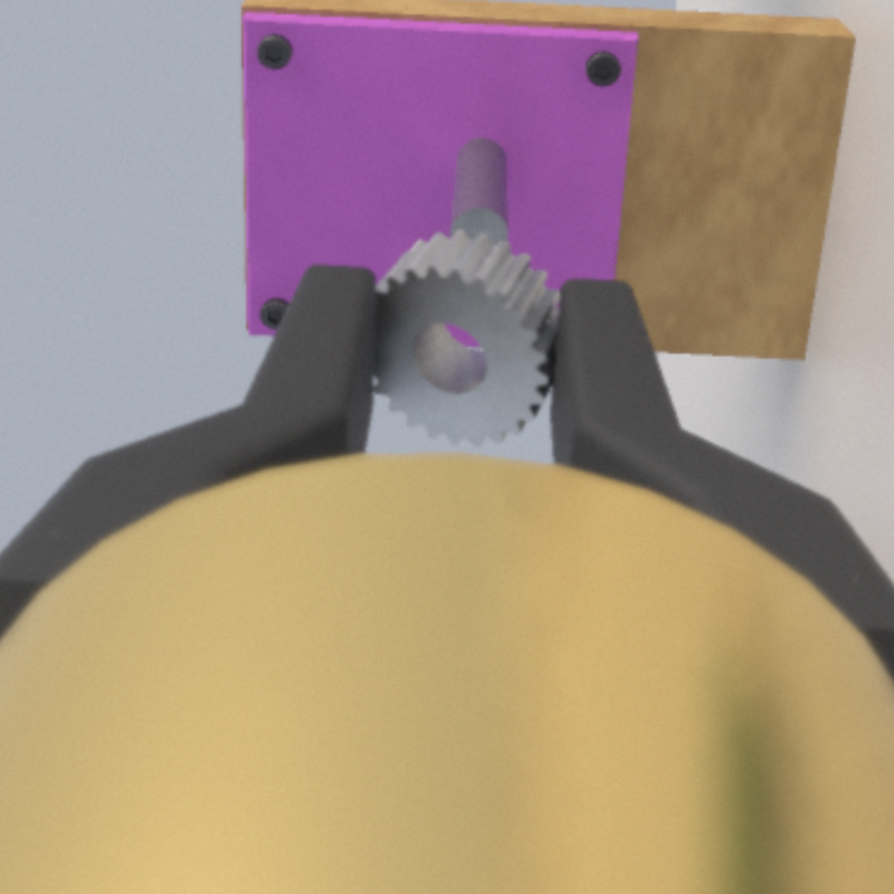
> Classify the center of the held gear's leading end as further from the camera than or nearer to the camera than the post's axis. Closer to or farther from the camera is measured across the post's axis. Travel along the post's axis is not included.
nearer

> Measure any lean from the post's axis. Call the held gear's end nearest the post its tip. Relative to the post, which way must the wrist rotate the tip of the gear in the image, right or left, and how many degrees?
Left, 19 degrees

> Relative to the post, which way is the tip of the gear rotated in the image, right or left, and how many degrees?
Right, 19 degrees
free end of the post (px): (479, 234)
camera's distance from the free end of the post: 17.5 cm
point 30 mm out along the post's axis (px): (475, 343)
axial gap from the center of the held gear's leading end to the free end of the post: 27.3 mm
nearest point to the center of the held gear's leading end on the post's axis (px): (475, 332)
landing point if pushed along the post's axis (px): (479, 221)
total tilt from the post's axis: 19°
